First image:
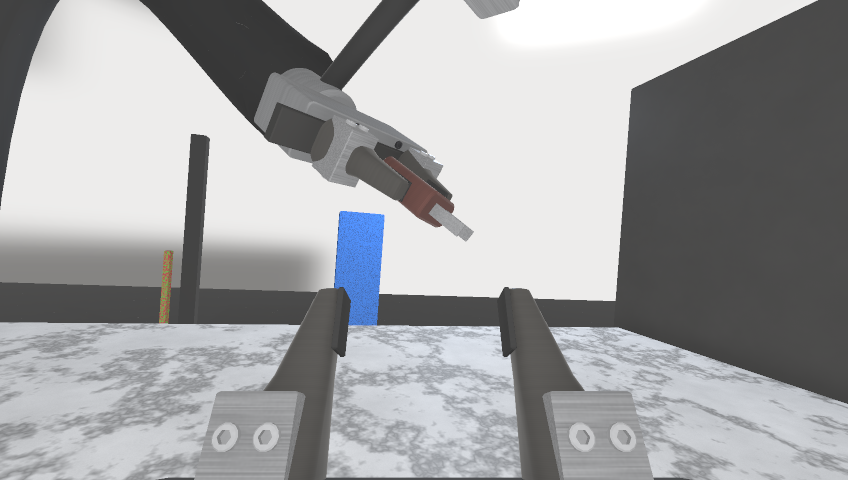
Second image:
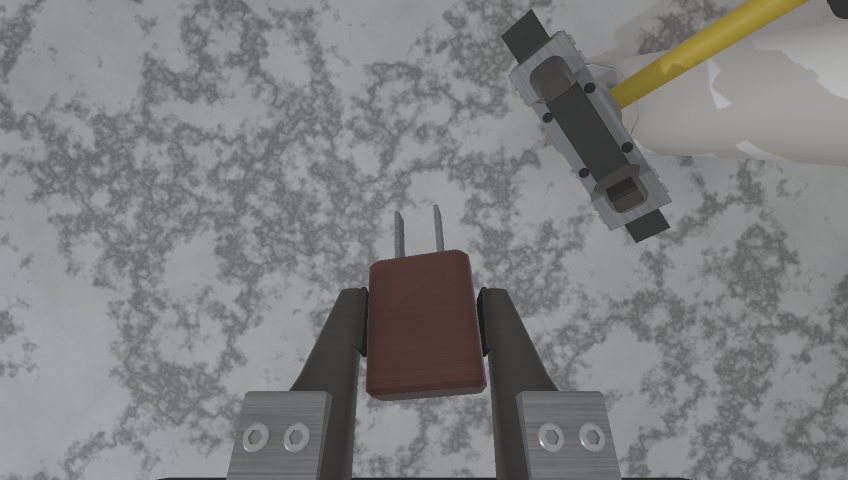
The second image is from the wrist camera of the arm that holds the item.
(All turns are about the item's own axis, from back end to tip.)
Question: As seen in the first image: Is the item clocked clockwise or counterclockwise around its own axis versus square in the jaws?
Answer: Clockwise
